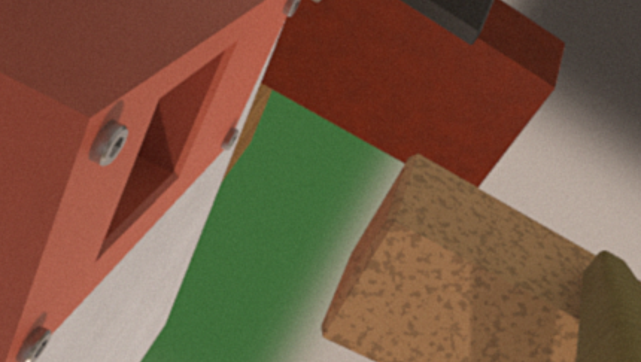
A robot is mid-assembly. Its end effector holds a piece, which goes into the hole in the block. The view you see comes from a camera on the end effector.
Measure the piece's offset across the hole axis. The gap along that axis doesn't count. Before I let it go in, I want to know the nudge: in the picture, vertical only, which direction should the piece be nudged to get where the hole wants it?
Down
